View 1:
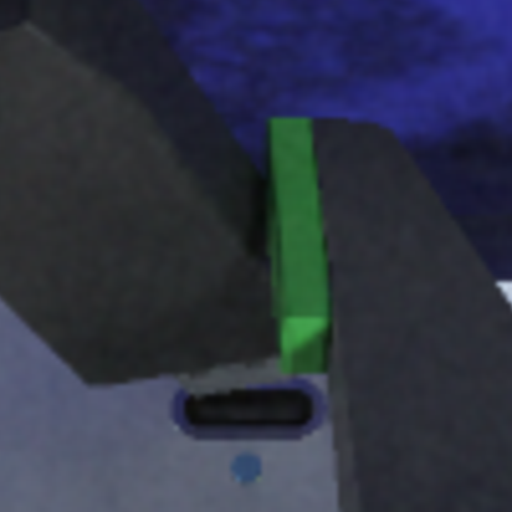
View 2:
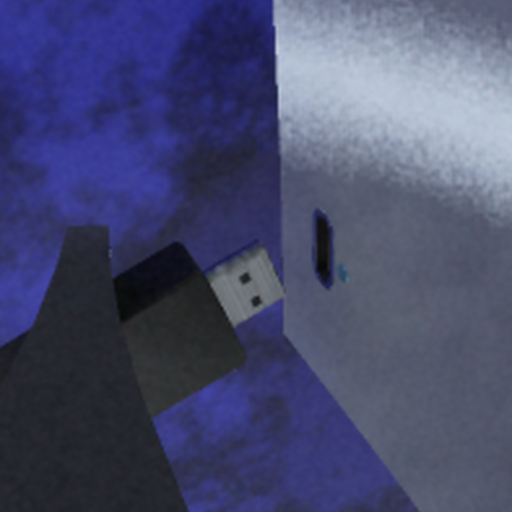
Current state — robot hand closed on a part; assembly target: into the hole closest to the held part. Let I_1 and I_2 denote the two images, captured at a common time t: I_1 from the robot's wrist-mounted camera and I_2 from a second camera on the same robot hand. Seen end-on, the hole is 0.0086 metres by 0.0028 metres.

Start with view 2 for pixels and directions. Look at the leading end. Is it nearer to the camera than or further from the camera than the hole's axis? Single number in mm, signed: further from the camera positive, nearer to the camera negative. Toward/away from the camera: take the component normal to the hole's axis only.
-0.1

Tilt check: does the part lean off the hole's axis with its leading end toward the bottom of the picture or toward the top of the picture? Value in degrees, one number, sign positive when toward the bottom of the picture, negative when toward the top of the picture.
-10.5

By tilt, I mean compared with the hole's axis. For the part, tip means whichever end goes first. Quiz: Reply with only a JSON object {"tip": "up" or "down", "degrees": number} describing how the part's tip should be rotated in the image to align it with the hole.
{"tip": "down", "degrees": 10.5}

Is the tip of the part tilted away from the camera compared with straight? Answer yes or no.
no
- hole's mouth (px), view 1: (248, 408)
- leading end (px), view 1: (245, 371)
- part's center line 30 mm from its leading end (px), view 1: (33, 122)
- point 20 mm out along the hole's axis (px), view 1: (228, 276)
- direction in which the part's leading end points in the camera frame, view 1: [0.40, 0.47, 0.78]
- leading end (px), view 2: (272, 267)
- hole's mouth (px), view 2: (323, 249)
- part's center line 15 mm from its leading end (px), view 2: (150, 340)
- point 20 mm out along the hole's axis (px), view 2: (153, 312)
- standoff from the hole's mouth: 6.2 mm
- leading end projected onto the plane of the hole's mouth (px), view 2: (323, 248)
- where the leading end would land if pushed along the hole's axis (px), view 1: (250, 408)

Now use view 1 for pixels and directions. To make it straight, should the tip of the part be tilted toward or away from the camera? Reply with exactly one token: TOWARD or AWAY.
AWAY
